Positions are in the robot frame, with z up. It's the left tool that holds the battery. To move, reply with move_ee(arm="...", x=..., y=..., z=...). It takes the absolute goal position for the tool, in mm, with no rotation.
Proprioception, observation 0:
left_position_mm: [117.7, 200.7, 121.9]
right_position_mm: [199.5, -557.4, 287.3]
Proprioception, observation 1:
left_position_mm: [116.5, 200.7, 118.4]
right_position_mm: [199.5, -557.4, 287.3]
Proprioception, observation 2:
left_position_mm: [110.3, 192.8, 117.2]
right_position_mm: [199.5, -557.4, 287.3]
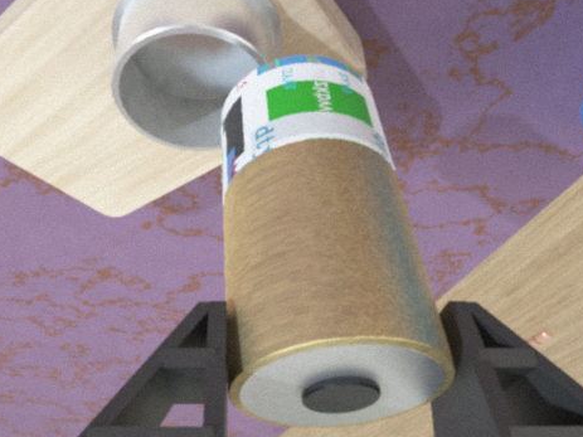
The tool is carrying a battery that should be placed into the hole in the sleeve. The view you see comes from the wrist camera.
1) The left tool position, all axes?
[110.3, 192.8, 117.2]
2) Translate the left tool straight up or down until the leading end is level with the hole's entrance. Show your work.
Now at [110.3, 192.8, 117.2]
Move by [0.0, 0.0, -7.6]
x: 110.3 + 0.0 = 110.3
y: 192.8 + 0.0 = 192.8
z: 117.2 - 7.6 = 109.6
Answer: move_ee(arm="left", x=110.3, y=192.8, z=109.6)
